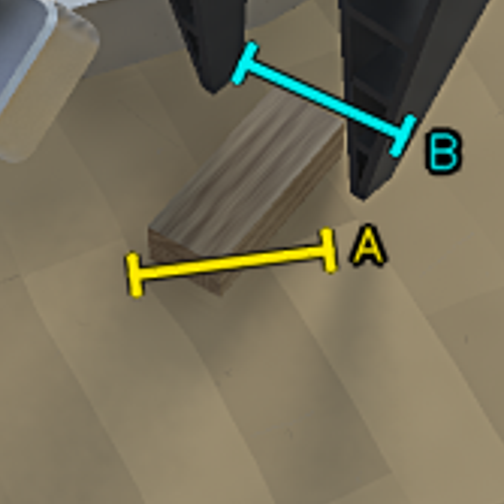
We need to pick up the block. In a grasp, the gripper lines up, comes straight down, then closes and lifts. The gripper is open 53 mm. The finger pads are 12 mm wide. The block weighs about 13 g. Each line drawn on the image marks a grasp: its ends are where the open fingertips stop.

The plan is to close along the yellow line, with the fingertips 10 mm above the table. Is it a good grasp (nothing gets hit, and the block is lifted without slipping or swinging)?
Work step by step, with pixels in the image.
Open fingertips: (134, 275) and (328, 250)
Way in: clear.
The fingers overlap it by 5 mm from their tips.
They only catch its edge, so the first finger pushes it aside.
Answer: No
